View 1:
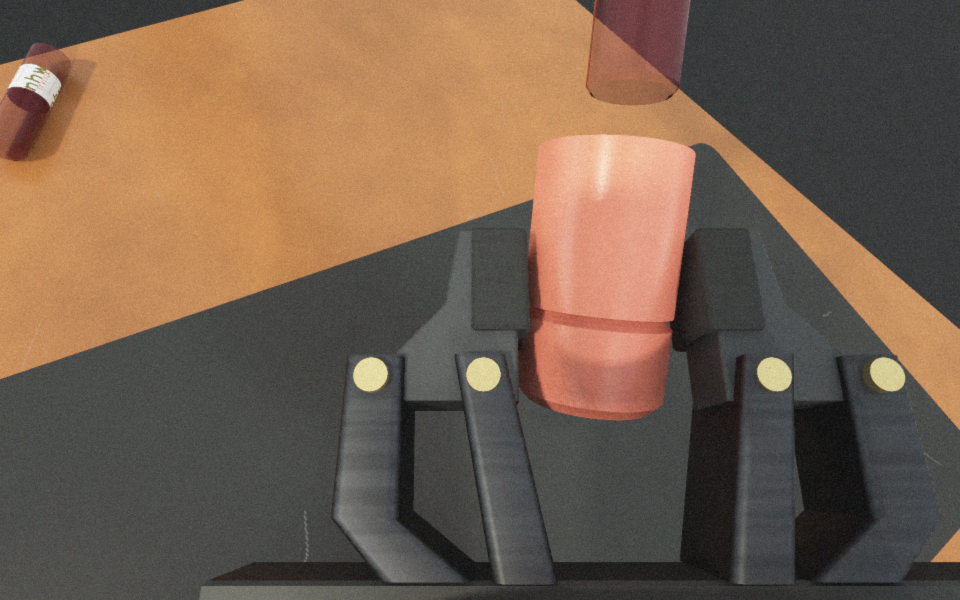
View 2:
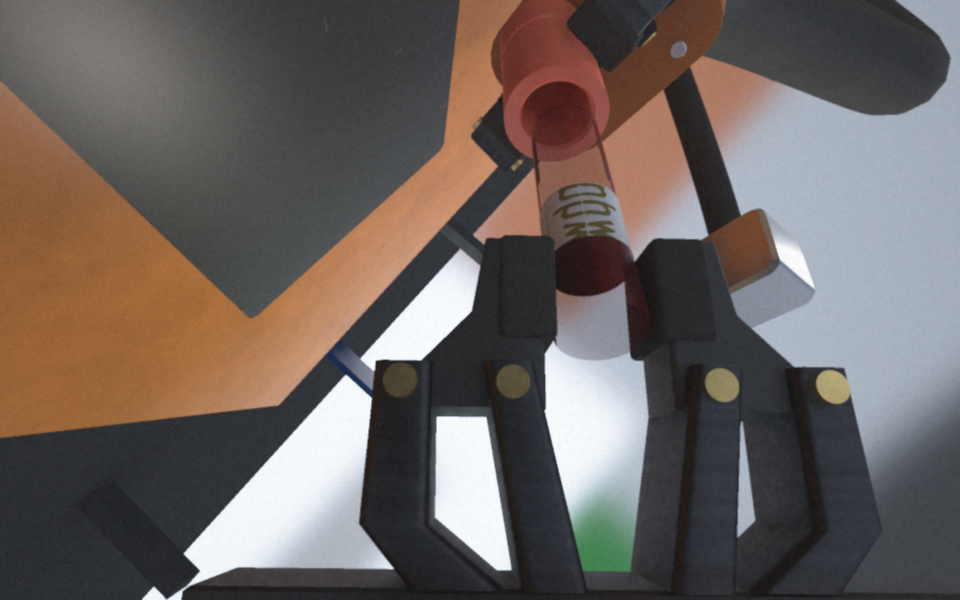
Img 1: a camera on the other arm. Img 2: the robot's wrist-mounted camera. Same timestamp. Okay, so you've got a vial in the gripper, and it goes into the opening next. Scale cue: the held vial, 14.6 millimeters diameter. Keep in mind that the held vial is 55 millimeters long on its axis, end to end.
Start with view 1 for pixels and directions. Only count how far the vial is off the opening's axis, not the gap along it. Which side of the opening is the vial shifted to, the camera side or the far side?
The far side, 0.9 mm.
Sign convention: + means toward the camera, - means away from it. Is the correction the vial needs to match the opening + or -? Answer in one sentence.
The correction is +.
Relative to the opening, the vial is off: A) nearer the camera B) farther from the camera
B
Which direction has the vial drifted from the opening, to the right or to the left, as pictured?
It has drifted to the right.
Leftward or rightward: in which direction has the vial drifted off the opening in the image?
Rightward
